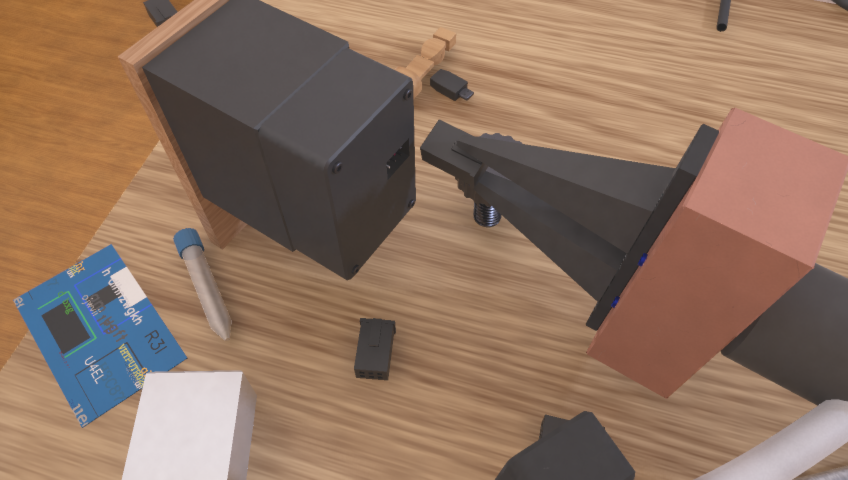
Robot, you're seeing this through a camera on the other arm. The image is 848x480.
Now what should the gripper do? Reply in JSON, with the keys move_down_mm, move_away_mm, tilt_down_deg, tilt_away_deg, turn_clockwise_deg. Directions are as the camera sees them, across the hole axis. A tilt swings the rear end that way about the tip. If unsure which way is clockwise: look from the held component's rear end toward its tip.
{"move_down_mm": 13.4, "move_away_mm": -10.8, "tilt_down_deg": 0, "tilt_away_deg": -4, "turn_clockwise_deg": 13}
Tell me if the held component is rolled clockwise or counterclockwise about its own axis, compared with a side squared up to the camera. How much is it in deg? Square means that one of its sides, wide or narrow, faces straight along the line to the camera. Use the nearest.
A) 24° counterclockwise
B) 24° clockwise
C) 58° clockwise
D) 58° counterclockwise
B
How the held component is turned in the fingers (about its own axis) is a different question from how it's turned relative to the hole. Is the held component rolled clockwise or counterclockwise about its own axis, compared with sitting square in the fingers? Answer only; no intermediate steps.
Counterclockwise
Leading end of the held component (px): (430, 139)
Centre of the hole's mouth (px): (398, 159)
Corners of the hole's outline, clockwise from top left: (408, 138), (409, 155), (387, 180), (386, 162)
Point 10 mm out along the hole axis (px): (418, 169)
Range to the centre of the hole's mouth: 27.5 cm
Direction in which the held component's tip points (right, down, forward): [-0.85, -0.47, 0.25]
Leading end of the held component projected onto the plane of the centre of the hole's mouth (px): (421, 135)
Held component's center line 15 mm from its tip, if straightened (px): (459, 154)
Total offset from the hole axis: 17 mm
